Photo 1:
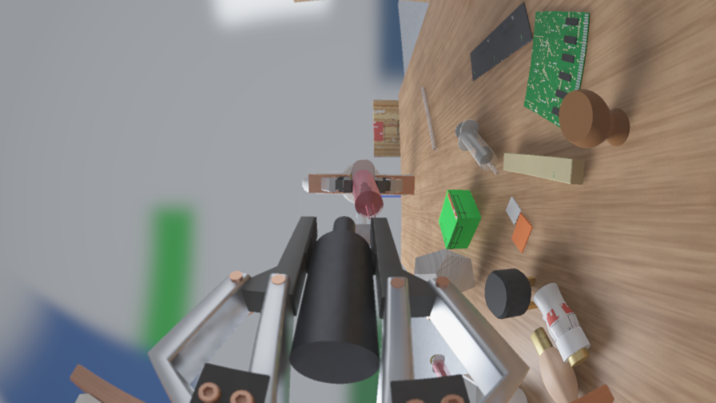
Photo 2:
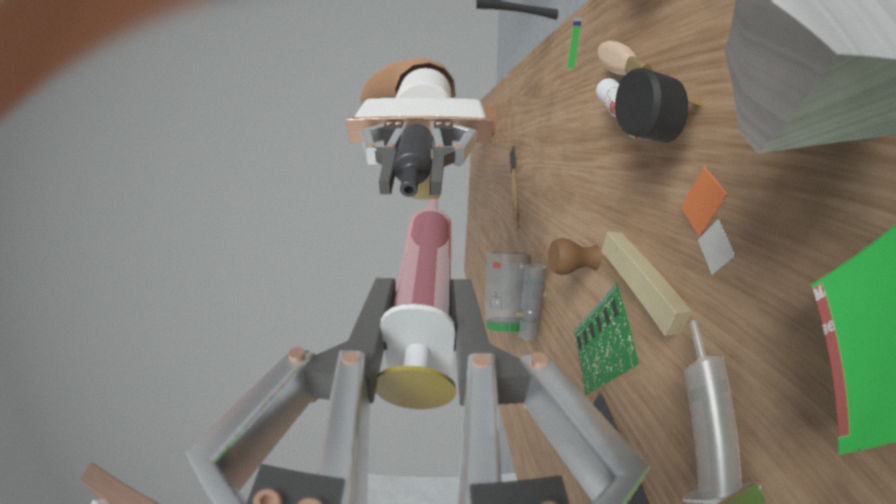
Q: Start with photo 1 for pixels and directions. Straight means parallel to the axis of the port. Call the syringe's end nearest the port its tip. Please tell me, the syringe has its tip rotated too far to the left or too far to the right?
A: Too far to the right.

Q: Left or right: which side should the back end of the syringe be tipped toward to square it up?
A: Right

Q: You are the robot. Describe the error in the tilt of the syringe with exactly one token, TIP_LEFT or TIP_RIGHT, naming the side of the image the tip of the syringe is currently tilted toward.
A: TIP_RIGHT

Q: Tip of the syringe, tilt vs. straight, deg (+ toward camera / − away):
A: 7°

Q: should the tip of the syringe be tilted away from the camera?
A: yes

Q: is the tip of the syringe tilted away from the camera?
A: no

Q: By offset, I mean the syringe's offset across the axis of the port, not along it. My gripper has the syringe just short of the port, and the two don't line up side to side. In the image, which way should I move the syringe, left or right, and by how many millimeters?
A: Left, 15.8 mm

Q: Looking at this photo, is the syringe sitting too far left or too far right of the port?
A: It's sitting too far right.

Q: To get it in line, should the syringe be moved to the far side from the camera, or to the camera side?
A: To the camera side, 9.1 mm.
